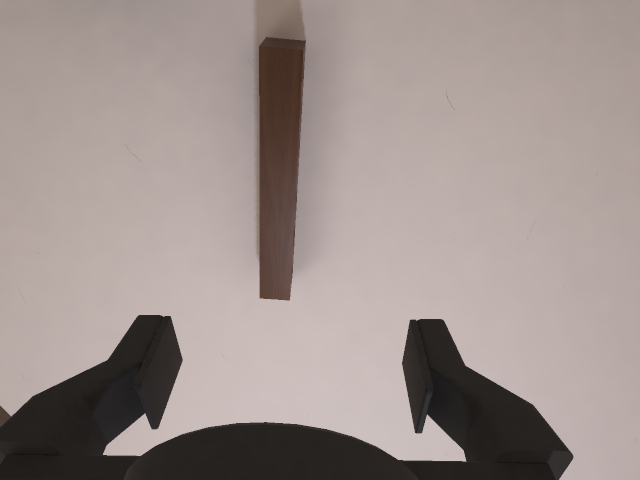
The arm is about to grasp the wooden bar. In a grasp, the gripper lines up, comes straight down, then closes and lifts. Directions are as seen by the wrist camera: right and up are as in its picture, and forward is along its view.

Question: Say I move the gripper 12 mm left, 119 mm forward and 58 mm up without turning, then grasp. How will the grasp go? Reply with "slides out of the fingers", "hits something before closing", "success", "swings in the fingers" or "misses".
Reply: success
